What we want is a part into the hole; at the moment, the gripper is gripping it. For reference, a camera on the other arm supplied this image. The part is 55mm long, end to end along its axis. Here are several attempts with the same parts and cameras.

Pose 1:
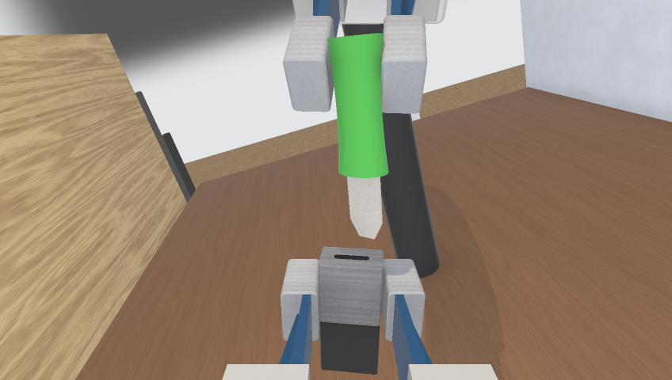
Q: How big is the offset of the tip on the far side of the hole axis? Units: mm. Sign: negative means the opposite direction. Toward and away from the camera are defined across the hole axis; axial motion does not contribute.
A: -0.3
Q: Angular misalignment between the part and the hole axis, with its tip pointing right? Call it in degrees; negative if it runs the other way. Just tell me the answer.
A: 5
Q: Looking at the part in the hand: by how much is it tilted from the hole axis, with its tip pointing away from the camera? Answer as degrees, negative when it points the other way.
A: -3
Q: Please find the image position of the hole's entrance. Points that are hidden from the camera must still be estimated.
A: (351, 257)
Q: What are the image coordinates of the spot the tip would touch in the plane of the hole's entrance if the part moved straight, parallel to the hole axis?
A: (366, 258)
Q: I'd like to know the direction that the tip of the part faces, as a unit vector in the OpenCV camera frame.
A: [0.09, 0.94, 0.33]
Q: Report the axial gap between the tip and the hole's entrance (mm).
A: 7.4

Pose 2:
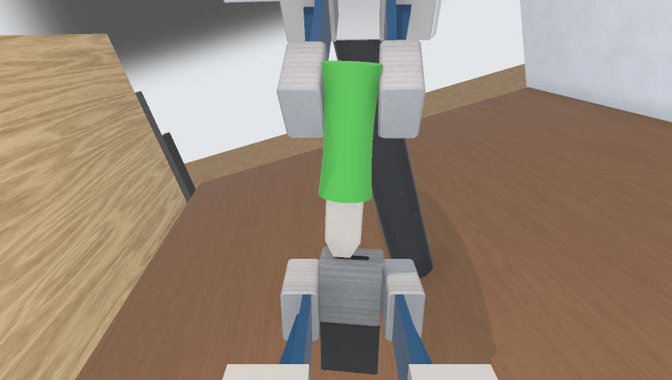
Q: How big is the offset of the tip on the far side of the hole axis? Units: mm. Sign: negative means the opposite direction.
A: -1.5
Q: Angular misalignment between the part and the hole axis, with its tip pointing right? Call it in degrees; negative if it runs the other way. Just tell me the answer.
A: -3
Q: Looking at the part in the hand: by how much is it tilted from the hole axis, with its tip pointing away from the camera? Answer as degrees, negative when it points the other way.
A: 0
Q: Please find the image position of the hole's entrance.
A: (351, 257)
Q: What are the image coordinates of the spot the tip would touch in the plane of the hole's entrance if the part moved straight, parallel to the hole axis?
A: (341, 259)
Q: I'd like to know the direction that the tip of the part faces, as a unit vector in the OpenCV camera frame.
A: [-0.04, 0.92, 0.39]
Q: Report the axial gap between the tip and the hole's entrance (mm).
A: 1.3

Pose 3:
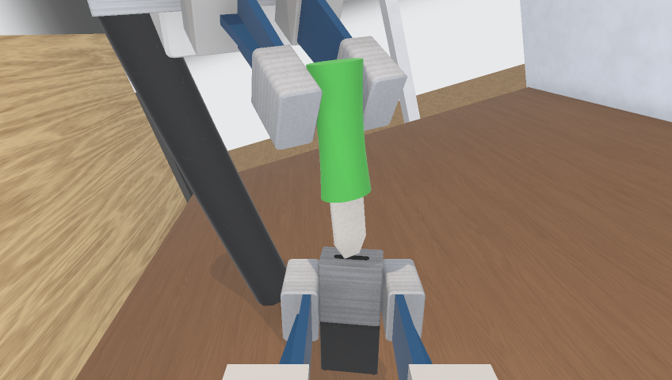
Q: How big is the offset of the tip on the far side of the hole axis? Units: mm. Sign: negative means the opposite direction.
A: -1.4
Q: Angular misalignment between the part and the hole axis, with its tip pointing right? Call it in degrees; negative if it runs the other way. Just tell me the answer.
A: 5
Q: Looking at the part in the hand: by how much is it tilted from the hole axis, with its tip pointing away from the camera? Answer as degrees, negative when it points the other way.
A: 0
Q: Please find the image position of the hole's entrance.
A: (351, 257)
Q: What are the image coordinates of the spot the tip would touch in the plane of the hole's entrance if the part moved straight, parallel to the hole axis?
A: (351, 259)
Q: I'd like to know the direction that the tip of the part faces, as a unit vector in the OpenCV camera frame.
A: [0.09, 0.92, 0.38]
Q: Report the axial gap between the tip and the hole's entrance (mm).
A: 1.7

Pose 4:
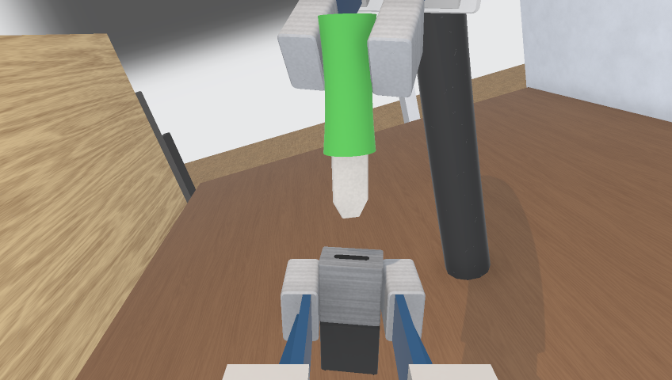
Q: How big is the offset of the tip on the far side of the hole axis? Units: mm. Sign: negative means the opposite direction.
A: 3.2
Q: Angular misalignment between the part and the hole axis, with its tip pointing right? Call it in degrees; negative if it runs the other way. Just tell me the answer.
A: 2
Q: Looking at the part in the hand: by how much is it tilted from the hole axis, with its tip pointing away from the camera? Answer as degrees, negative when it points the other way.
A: -3
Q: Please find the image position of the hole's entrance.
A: (351, 257)
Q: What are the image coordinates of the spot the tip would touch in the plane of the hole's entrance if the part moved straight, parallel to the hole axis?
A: (350, 251)
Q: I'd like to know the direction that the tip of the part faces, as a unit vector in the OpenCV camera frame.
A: [0.03, 0.94, 0.34]
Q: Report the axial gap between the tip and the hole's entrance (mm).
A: 12.0

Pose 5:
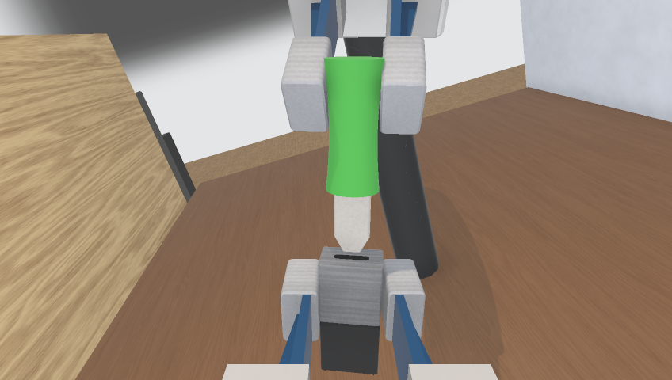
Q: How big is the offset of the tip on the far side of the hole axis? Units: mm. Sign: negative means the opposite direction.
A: 0.0
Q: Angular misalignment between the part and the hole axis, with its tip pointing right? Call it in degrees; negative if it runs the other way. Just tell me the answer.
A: 0
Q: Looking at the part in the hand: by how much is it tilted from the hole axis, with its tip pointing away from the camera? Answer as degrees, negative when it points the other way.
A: 0
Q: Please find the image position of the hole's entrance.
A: (351, 257)
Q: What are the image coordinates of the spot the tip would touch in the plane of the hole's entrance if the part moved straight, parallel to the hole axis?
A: (351, 257)
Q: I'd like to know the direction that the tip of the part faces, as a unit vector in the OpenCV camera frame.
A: [0.00, 0.92, 0.39]
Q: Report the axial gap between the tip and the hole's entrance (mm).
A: 2.2

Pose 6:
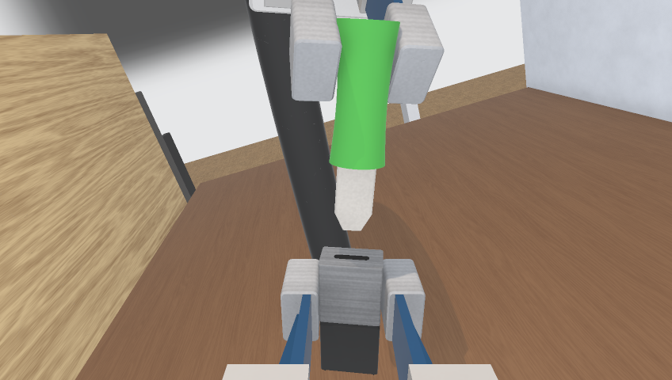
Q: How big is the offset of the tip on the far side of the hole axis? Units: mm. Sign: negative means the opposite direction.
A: -2.5
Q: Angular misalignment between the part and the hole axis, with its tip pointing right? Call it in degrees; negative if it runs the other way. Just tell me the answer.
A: -3
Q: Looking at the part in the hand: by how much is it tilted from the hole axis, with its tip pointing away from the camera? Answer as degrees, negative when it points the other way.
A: -1
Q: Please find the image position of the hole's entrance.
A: (351, 257)
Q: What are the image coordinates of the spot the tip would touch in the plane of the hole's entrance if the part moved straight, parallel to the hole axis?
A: (351, 261)
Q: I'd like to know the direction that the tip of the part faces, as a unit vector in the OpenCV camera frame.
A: [-0.05, 0.93, 0.38]
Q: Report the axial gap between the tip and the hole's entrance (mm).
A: 10.8

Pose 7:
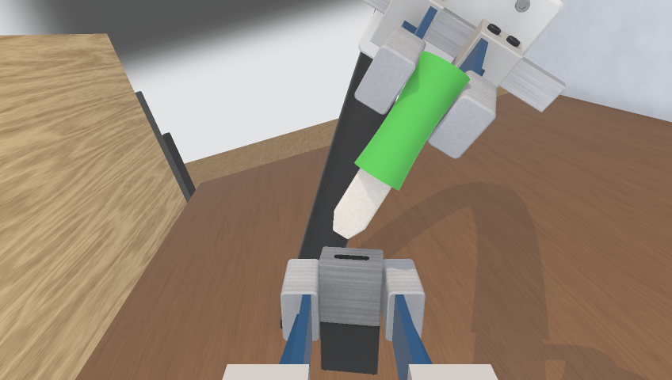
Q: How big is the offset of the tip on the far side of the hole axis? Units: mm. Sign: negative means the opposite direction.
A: -0.6
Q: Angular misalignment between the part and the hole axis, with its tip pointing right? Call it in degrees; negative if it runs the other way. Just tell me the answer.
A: -31
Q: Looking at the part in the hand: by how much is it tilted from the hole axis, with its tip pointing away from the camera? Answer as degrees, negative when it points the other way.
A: -12
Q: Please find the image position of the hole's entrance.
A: (351, 257)
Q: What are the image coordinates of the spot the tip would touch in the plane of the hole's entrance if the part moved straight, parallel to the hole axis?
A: (340, 258)
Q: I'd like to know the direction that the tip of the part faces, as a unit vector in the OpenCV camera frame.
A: [-0.51, 0.84, 0.17]
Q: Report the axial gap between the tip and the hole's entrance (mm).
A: 8.2

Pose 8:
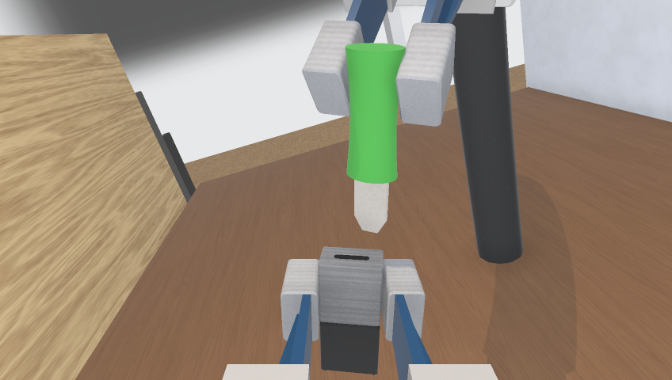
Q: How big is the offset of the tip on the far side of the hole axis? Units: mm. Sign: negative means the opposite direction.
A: 7.5
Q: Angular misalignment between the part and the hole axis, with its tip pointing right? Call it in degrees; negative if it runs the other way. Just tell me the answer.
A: 0
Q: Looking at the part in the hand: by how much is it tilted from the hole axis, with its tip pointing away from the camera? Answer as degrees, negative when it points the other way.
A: 7
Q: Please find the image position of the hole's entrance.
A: (351, 257)
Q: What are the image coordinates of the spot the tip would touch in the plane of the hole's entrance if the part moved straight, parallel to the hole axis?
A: (369, 245)
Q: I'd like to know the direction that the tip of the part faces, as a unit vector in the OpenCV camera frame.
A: [0.02, 0.87, 0.50]
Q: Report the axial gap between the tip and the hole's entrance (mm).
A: 5.2
